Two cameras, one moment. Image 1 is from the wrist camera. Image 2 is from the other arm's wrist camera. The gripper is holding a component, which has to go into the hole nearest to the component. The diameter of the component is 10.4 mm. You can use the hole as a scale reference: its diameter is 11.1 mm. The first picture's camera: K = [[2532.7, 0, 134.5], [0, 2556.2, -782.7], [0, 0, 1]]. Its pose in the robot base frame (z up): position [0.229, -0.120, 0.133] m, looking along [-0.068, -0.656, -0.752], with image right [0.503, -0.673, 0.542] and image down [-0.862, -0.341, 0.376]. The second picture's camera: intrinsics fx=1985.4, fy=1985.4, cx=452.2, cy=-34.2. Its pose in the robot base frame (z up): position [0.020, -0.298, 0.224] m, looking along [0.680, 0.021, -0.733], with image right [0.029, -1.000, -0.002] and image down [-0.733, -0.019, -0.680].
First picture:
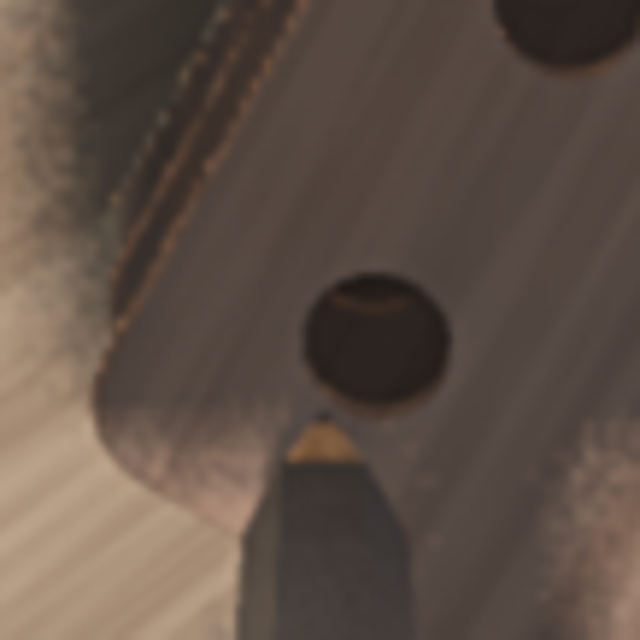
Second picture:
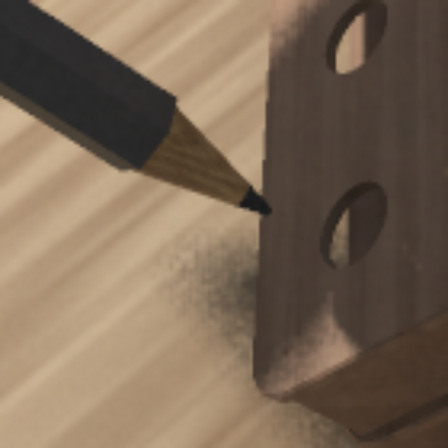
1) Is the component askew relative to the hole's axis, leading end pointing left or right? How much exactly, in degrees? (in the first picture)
0°
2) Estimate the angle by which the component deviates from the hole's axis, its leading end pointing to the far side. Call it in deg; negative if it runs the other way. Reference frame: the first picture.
+8
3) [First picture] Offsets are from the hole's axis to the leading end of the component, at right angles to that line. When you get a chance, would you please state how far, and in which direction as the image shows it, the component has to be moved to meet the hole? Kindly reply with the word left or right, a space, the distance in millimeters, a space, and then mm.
right 4 mm
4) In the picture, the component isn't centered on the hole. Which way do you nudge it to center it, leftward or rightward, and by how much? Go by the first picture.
Rightward, 4 mm
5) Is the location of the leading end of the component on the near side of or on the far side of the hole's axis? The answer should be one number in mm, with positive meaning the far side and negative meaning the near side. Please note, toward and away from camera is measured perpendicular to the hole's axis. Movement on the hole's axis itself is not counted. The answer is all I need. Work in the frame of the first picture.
0
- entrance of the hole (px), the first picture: (376, 346)
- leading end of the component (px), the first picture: (324, 420)
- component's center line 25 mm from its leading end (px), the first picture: (324, 590)
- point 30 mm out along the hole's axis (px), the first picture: (388, 600)
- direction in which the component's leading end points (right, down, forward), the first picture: [0.07, 0.06, 1.00]
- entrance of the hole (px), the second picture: (353, 224)
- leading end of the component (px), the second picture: (269, 212)
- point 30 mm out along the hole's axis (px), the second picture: (159, 108)
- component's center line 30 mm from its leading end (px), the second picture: (57, 76)
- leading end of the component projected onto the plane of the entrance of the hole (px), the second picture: (332, 248)
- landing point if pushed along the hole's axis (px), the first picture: (323, 343)
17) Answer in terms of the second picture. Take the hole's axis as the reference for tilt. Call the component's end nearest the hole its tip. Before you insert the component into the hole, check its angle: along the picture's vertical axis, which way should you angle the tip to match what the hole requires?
Up
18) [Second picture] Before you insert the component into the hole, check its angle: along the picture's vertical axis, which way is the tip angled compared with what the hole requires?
Down
